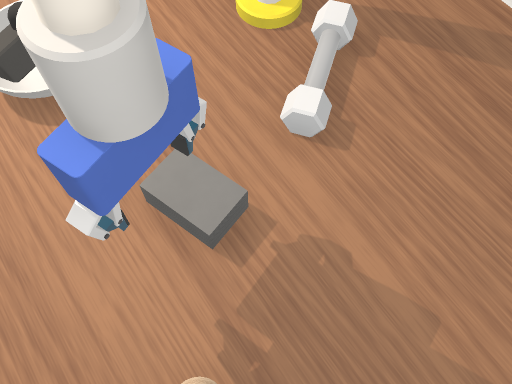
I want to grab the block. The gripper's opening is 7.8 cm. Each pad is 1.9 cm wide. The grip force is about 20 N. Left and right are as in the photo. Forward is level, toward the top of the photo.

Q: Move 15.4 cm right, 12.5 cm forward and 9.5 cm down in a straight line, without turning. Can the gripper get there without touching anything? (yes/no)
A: no
